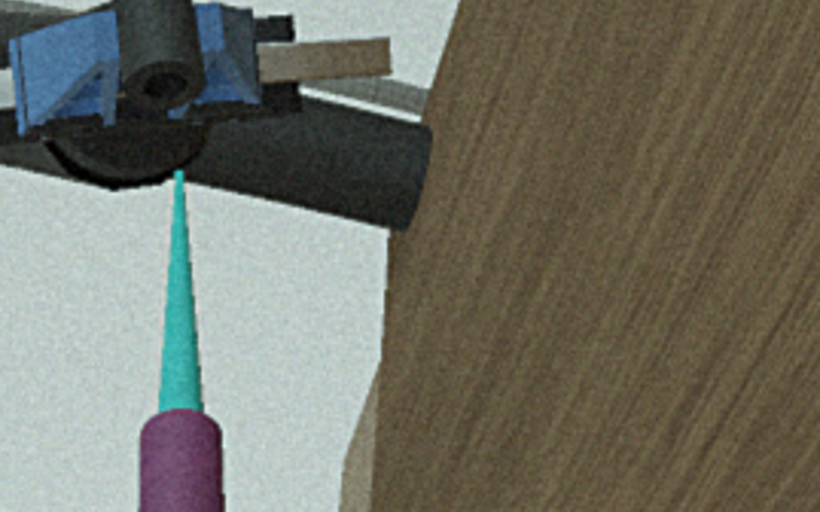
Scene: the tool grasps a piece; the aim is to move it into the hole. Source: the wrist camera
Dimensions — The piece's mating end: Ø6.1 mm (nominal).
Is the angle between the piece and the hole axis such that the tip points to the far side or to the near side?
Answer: Far side
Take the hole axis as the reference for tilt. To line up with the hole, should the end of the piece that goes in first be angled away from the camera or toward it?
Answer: toward
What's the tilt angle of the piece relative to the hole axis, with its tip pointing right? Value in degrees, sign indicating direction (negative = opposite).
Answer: 5
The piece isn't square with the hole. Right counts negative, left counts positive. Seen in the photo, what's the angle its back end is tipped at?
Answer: 5°
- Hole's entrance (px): [165, 86]
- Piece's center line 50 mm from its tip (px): [180, 409]
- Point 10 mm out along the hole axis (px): [172, 135]
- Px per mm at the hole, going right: 6.3
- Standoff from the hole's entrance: 18.1 mm
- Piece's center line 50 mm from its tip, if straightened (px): [222, 476]
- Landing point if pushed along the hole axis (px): [165, 81]
